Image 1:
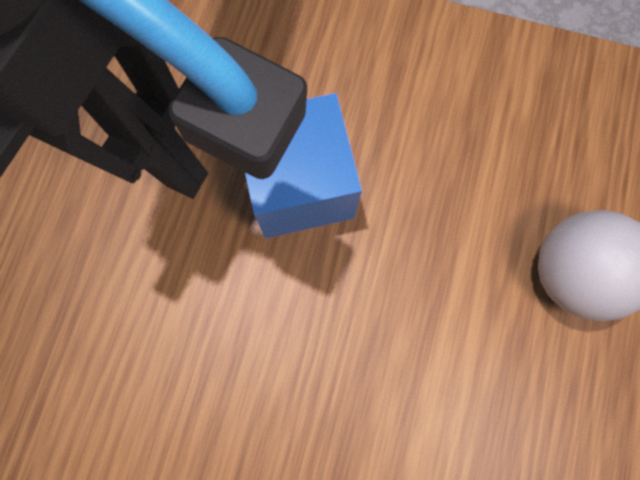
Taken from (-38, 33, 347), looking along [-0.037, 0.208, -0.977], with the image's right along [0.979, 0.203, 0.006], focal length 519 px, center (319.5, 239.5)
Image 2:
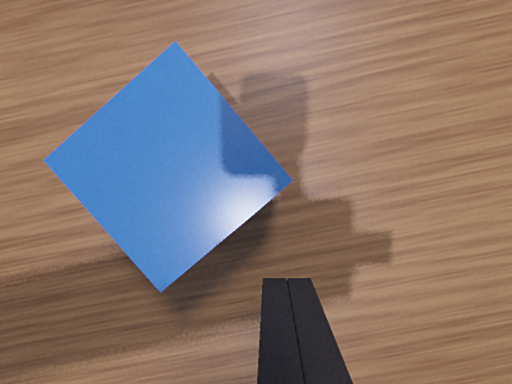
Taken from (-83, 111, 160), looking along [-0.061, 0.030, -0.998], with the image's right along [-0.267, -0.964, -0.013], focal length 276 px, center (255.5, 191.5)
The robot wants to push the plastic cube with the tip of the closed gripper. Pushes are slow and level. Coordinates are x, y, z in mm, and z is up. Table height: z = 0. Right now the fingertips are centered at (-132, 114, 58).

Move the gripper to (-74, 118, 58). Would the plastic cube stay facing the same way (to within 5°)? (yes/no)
no

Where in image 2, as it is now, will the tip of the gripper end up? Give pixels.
(235, 156)

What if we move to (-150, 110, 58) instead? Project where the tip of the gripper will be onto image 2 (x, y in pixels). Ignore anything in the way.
(310, 341)

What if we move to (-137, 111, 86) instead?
(311, 360)

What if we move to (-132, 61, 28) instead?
(387, 244)

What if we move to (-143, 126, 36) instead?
(264, 307)
